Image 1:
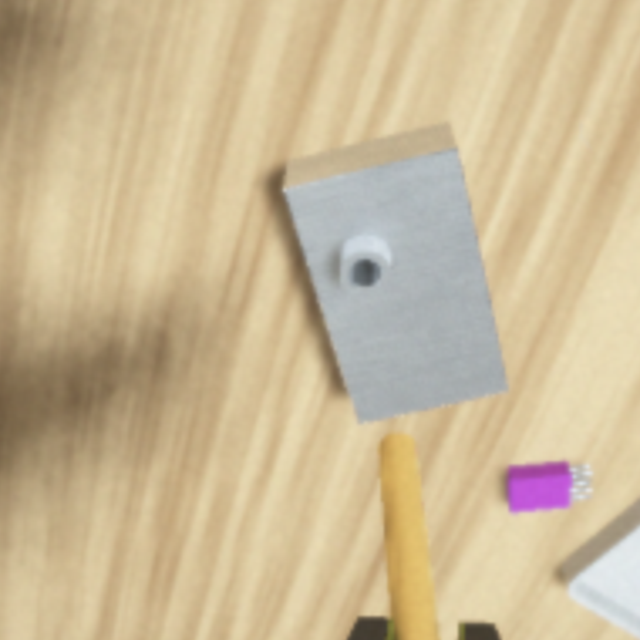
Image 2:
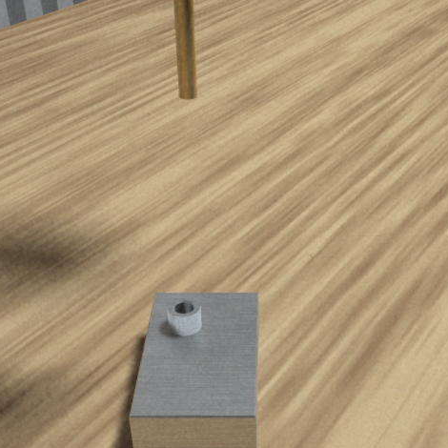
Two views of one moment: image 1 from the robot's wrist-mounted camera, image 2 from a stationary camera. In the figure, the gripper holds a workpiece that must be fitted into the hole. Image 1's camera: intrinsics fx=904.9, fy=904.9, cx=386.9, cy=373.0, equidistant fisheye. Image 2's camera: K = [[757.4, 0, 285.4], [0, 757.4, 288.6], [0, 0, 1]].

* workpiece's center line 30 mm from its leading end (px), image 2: (183, 8)
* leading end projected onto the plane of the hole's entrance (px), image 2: (200, 292)
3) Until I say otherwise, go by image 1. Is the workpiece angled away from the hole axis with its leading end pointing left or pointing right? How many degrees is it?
left, 1 deg
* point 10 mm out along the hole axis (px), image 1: (366, 293)
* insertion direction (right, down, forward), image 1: [-0.04, -0.54, 0.84]
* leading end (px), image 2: (188, 96)
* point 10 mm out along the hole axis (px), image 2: (182, 286)
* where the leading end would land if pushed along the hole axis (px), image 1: (379, 235)
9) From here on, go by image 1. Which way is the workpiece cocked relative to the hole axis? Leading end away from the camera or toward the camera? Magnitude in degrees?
0 deg
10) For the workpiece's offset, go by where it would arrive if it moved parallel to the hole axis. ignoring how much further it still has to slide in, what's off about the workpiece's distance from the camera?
it's too close
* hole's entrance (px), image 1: (365, 274)
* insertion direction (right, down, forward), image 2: [-0.02, 0.81, 0.58]
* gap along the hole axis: 85.8 mm
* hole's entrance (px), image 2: (183, 306)
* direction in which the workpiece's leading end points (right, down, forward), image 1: [-0.05, -0.54, 0.84]
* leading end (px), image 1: (397, 447)
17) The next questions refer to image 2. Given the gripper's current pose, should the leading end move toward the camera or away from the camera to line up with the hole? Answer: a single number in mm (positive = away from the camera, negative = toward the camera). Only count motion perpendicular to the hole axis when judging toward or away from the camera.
-8.9
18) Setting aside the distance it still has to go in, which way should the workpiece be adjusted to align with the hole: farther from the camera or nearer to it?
Nearer
